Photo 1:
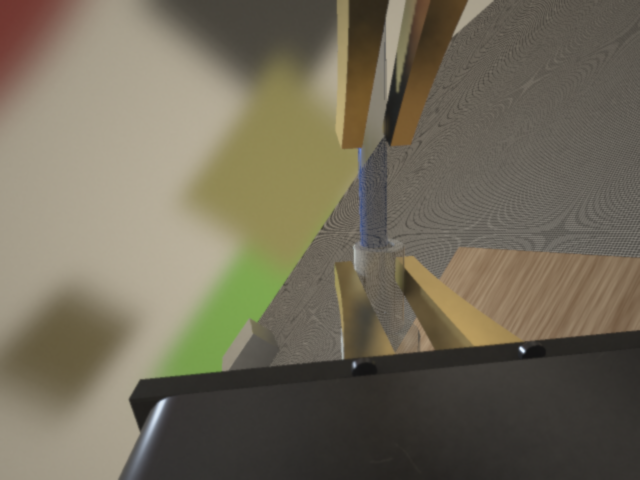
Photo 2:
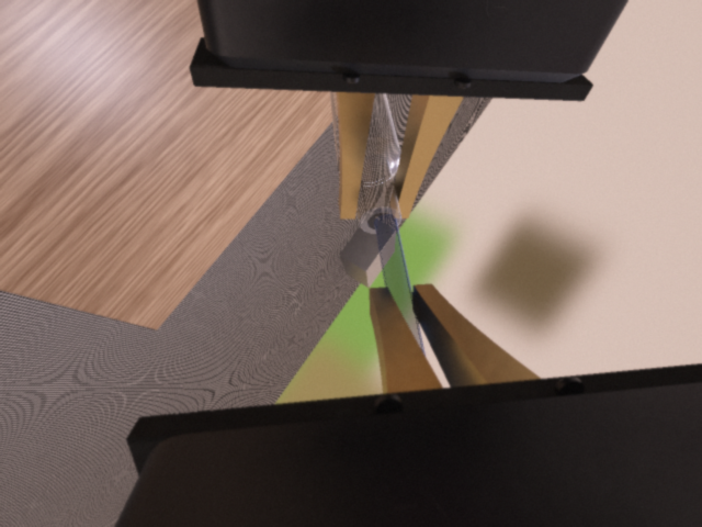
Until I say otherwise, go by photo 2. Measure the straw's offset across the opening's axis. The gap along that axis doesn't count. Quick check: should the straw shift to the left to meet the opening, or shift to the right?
It should shift to the left.

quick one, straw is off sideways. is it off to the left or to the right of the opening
to the right
